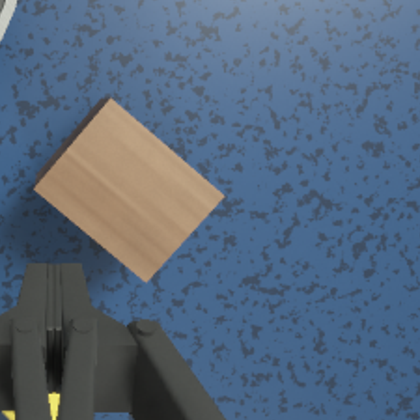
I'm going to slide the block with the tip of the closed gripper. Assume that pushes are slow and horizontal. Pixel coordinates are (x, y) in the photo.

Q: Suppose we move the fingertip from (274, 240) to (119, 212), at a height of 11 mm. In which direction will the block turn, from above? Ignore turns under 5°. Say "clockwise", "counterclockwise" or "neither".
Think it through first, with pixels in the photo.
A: In the photo, it goes mostly left.
The center of mass is at (121, 183). Projected to the push's height, it's at (118, 180).
The push's line passes below the center of mass.
Pushing left, below the center of mass, turns it clockwise.
Answer: clockwise
